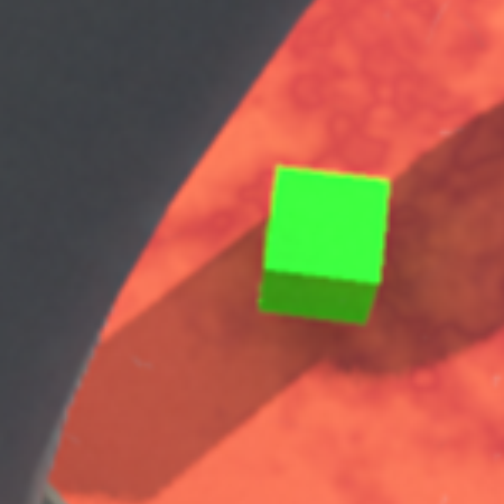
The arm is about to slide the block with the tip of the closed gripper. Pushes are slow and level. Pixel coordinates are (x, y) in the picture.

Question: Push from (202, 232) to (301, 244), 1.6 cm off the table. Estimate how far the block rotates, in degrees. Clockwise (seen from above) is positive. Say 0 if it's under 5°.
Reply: 0
